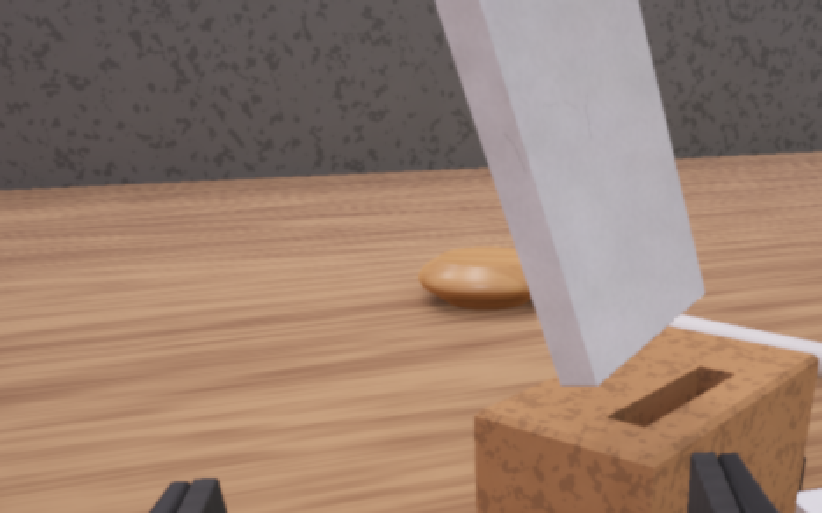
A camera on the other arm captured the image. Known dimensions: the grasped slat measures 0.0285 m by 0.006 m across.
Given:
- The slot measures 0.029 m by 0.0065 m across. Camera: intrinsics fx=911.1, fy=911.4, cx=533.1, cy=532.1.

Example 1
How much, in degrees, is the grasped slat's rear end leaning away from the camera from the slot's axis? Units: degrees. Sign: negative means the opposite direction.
-4.6
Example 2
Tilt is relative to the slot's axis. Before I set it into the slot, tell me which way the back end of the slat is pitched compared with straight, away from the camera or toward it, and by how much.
Toward the camera by 4.6°
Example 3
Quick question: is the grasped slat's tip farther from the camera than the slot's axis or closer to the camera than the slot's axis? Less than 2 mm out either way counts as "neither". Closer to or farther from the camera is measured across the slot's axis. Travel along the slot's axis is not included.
Closer
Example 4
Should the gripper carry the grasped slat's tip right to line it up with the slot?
Yes
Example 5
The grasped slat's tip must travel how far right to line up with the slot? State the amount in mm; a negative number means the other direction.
6.0
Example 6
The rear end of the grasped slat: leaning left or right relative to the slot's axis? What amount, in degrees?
Left, 17.8°
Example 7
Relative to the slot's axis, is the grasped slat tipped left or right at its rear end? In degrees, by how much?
Left, 17.8°
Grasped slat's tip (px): (637, 338)
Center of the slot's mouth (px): (674, 394)
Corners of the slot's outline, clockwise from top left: (605, 417), (700, 366), (736, 374), (645, 427)
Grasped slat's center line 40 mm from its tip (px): (549, 20)
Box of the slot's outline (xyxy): [605, 366, 736, 427]
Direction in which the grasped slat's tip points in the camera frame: [0.31, 0.82, 0.48]
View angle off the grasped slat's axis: 70.5°
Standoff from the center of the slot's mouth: 11.5 mm
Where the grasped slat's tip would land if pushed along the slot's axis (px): (632, 416)
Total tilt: 18.4°
